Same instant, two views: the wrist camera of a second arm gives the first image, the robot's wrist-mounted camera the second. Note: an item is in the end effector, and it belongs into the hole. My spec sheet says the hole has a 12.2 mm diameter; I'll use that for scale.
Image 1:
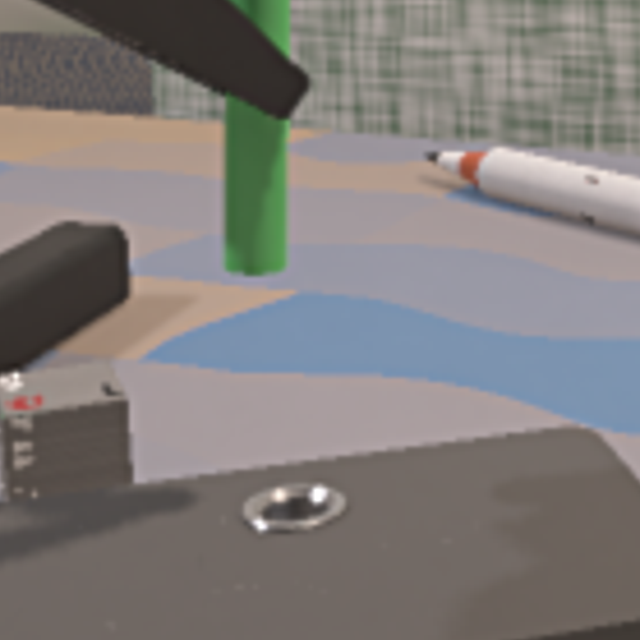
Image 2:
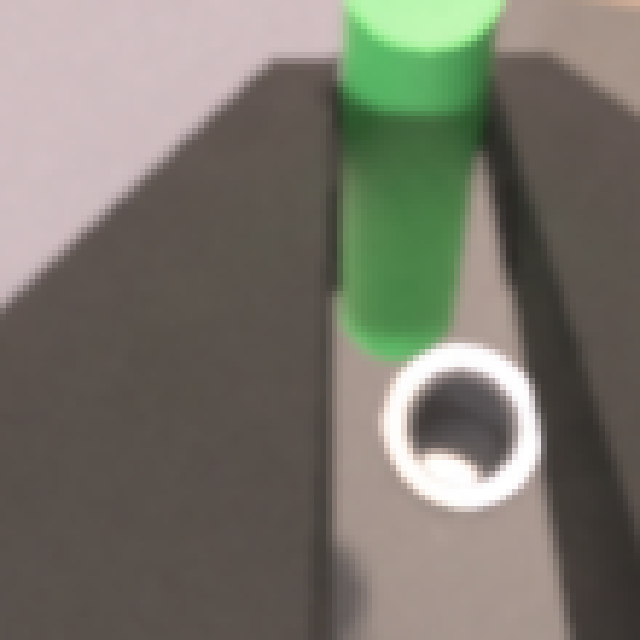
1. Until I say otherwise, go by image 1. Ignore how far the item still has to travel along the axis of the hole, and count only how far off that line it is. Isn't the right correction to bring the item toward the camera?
Yes

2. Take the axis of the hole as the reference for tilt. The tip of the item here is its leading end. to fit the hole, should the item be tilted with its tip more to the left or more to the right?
right

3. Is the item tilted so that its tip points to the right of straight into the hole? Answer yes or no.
no

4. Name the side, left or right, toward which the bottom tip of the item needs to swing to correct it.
right

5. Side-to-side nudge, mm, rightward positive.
4.3 mm

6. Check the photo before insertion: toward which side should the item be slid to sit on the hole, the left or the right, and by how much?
The right, 4.3 mm
